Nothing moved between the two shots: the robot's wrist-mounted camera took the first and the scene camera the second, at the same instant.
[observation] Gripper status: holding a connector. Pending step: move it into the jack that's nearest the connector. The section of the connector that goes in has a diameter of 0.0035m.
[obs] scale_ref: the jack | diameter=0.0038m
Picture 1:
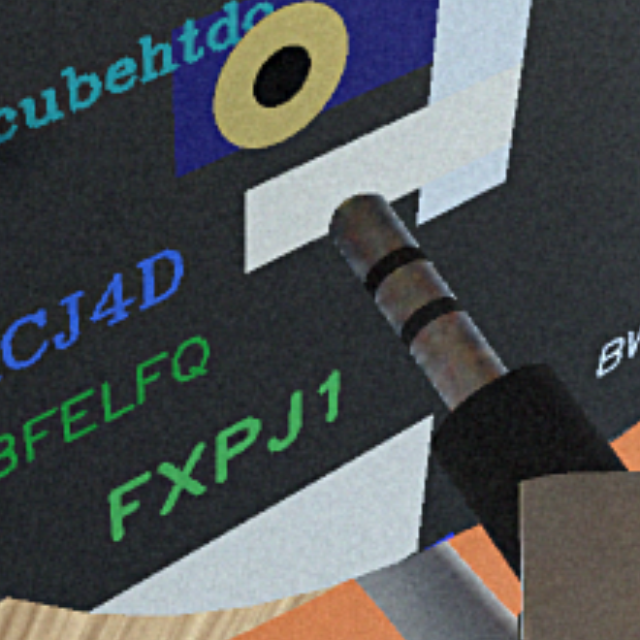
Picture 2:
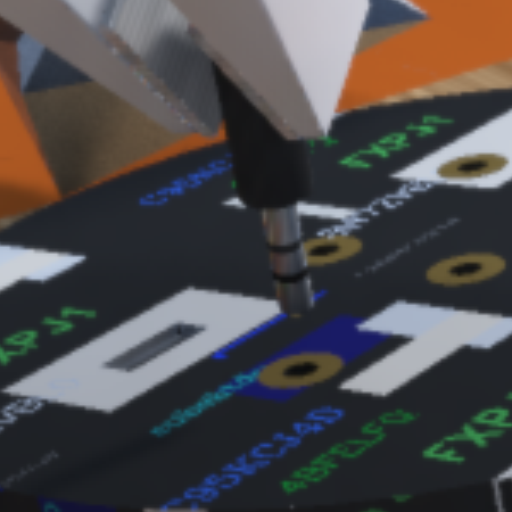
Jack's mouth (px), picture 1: [281, 76]
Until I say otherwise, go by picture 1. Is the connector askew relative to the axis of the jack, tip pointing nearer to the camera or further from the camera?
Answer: Nearer
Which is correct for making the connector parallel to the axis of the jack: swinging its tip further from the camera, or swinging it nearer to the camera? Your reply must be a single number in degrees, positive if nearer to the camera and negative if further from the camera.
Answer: -3
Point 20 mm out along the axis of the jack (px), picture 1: [533, 298]
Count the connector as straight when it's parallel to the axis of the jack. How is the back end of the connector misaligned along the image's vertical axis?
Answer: Tilted down
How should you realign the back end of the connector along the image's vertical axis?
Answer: Tilt it up
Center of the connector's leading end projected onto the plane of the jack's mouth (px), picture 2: [312, 379]
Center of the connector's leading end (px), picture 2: [297, 309]
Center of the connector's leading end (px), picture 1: [351, 209]
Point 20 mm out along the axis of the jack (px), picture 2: [260, 188]
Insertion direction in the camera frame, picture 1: [-0.68, -0.64, 0.35]
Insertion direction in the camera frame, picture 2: [0.11, 0.87, 0.48]
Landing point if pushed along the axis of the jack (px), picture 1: [260, 126]
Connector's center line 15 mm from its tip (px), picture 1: [505, 428]
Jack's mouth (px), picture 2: [300, 370]
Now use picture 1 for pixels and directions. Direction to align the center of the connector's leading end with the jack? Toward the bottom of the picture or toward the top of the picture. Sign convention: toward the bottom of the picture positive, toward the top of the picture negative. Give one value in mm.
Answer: -3
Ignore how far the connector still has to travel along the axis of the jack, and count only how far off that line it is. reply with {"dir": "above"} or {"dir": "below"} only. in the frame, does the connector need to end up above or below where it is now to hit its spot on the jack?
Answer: {"dir": "above"}
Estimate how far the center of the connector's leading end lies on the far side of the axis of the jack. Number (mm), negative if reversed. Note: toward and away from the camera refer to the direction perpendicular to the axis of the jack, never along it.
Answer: 1
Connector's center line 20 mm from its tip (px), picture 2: [265, 136]
